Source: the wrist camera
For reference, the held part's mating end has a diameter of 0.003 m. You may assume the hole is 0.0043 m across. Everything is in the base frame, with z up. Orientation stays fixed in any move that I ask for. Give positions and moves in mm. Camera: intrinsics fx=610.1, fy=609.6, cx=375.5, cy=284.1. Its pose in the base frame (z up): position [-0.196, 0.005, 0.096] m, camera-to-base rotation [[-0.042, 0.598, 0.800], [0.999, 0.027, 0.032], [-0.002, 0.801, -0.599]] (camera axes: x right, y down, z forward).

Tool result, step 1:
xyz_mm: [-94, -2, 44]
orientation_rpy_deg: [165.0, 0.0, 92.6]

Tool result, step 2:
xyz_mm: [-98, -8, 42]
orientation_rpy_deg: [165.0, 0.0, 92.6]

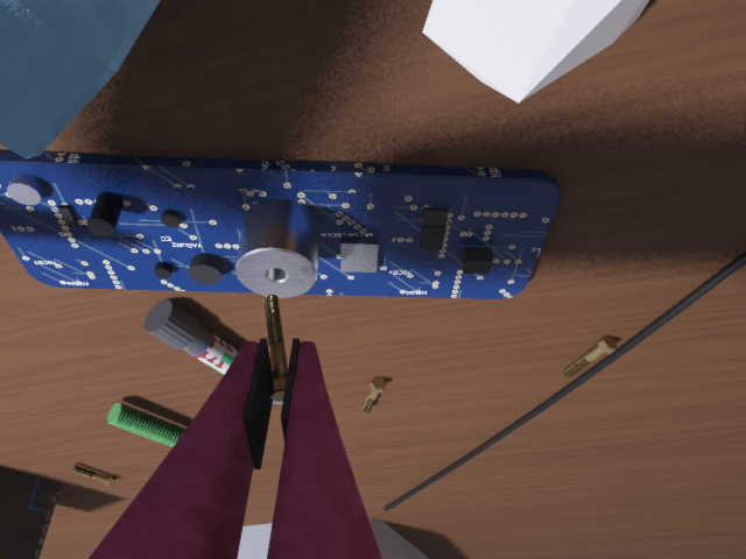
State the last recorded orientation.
[165.0, 0.0, 92.6]
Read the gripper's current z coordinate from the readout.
42
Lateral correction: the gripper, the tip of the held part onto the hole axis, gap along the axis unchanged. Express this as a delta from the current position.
[4, 0, 0]
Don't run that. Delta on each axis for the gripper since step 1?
[-4, -6, -2]
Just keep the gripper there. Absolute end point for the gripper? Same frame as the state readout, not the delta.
[-98, -8, 42]
